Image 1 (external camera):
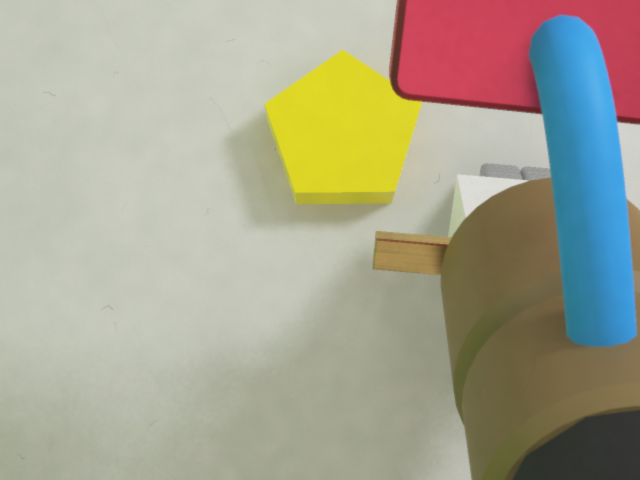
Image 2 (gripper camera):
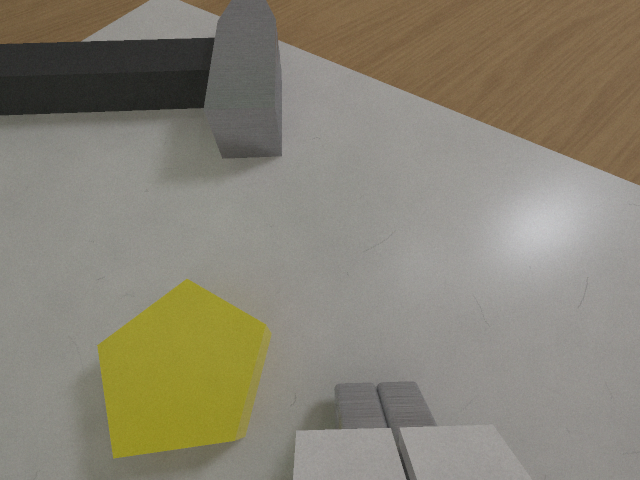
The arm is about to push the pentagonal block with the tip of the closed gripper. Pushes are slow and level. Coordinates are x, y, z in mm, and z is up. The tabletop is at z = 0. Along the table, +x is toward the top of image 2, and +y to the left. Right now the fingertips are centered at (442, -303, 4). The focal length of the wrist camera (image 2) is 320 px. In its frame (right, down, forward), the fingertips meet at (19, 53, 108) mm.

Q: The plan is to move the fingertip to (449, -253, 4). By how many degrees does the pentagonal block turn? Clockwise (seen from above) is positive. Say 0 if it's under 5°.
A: 0
